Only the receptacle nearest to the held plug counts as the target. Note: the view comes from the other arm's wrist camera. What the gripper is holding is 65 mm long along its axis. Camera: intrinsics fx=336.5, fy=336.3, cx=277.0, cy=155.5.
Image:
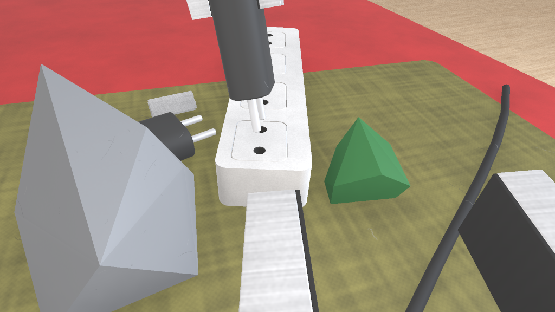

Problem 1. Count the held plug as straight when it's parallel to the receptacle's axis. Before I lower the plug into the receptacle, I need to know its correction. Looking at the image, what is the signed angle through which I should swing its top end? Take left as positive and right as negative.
-10°
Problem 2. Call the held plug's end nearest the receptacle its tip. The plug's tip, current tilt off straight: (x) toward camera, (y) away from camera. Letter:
x
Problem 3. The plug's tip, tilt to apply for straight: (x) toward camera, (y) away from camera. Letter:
y
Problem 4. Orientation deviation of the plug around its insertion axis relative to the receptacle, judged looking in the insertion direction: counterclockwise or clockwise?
clockwise
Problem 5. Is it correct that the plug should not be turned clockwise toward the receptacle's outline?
Yes
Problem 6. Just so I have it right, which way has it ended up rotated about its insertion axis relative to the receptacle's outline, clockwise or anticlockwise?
Clockwise
